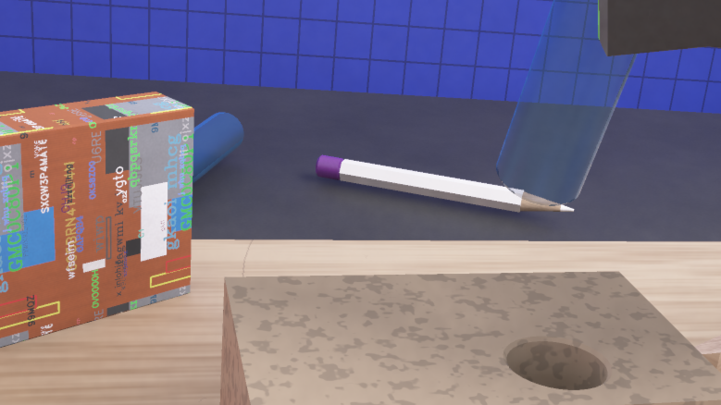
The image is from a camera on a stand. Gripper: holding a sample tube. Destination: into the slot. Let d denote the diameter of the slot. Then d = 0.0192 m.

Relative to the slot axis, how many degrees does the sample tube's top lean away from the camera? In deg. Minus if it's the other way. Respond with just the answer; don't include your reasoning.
-14
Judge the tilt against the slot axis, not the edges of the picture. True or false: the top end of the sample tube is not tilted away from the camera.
True
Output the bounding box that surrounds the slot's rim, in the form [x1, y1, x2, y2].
[507, 338, 608, 387]
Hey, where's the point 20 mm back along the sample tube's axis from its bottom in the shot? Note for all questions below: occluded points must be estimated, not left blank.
(570, 91)
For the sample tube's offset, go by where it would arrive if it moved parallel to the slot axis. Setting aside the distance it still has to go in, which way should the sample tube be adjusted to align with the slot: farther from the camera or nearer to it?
Nearer
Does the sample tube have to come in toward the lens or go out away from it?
in
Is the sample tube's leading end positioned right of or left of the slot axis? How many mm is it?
9.2 mm left
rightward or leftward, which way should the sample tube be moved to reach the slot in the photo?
rightward
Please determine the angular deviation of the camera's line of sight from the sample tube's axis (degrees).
58
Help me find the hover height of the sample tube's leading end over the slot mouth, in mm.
31.2
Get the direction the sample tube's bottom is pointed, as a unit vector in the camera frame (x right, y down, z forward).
[-0.23, 0.77, 0.59]
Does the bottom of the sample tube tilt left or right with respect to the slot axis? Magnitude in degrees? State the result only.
11° left
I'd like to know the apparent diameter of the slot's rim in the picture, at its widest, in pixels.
102
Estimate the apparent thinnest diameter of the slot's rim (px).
47
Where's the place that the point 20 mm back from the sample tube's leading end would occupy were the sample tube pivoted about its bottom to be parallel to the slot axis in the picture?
(552, 78)
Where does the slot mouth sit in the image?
(557, 361)
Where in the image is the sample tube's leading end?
(536, 181)
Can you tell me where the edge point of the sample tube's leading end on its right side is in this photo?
(574, 193)
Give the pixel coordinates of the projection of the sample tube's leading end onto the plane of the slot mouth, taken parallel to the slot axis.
(514, 328)
